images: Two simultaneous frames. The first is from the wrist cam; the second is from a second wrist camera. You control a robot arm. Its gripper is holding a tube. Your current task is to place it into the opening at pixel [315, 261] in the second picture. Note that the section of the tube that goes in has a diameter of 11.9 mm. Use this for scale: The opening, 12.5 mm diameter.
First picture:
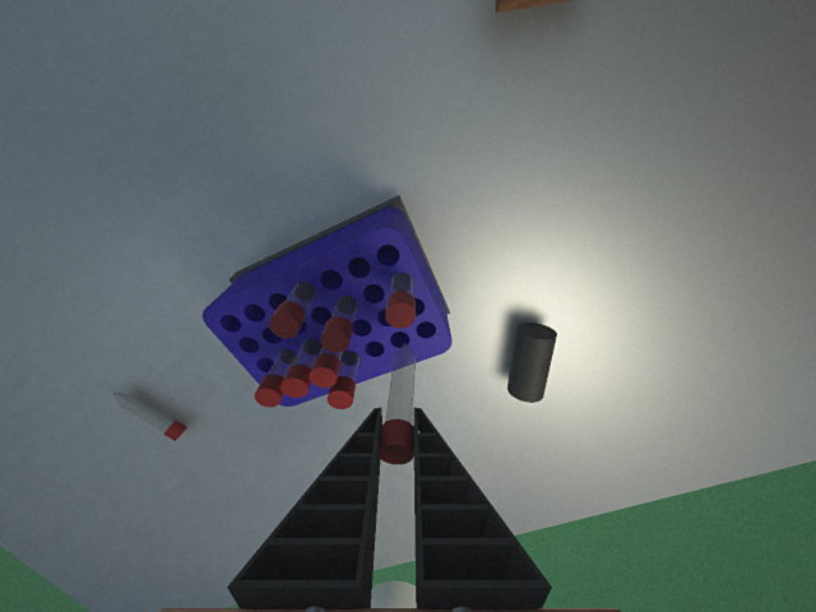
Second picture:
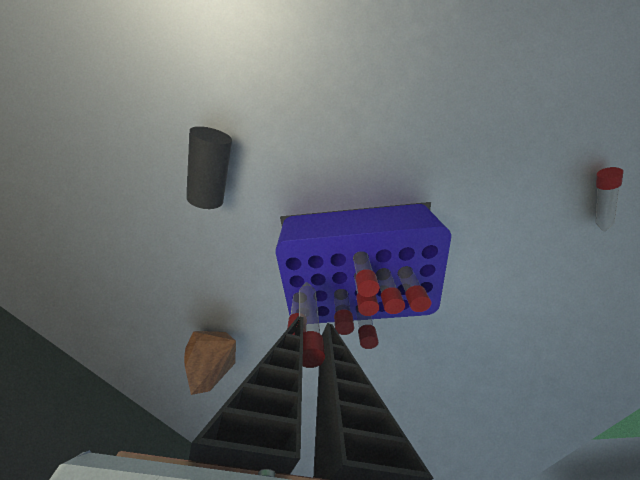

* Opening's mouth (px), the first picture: [399, 339]
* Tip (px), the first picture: [406, 345]
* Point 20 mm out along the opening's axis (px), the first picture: [399, 360]
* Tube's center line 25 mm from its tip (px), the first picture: [402, 378]
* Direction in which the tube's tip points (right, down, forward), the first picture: [0.06, -0.57, 0.82]
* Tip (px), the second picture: [306, 283]
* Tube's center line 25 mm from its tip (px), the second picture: [308, 306]
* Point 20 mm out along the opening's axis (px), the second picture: [315, 277]
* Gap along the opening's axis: 18.2 mm
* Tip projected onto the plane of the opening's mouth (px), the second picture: [307, 269]
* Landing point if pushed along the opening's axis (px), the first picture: [406, 327]
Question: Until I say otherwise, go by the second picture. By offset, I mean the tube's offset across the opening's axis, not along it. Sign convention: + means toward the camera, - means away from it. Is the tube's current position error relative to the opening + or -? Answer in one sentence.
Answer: The error is -.
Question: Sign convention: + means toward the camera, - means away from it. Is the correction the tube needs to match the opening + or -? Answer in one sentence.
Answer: The correction is +.
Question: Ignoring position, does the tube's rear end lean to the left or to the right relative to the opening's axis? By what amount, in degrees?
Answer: 5° right
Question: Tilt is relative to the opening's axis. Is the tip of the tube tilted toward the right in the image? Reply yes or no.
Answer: no
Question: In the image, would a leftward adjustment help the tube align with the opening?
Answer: No
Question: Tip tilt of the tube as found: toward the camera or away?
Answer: As found, the tip is tilted 4° away from the camera.
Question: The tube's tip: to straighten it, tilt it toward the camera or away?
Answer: Toward, by 4°.
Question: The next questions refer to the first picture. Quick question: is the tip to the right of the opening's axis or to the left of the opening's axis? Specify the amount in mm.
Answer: 3.8 mm right
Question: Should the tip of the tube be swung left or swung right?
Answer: It should be swung left.
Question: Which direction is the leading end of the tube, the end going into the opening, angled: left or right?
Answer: right
